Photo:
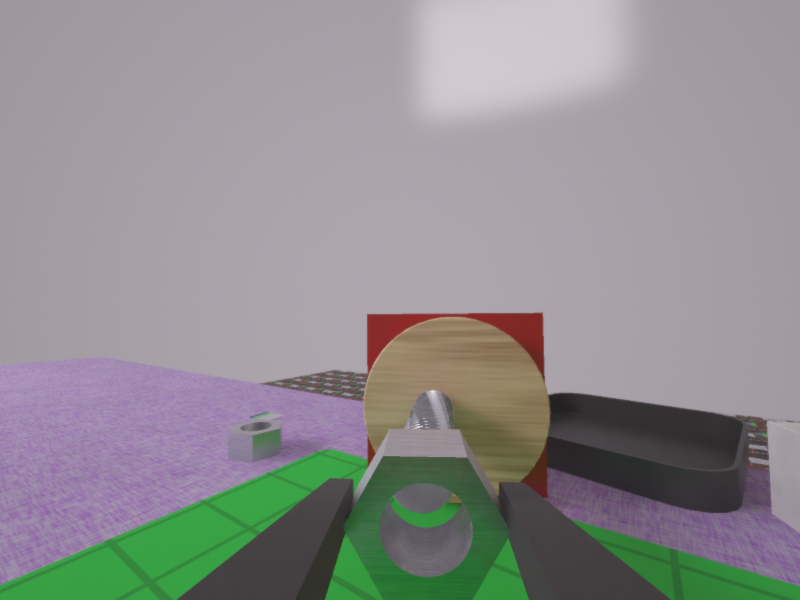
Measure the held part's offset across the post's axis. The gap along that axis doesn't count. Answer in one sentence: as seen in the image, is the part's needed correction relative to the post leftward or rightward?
Its needed correction is leftward.

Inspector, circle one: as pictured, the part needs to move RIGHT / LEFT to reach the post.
Left

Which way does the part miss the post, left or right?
right

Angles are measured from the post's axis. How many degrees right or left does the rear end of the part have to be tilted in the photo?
4.9° left.

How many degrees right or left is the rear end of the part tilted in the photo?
4.9° right.

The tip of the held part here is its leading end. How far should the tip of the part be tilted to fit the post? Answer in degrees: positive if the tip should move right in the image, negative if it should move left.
+4.9°
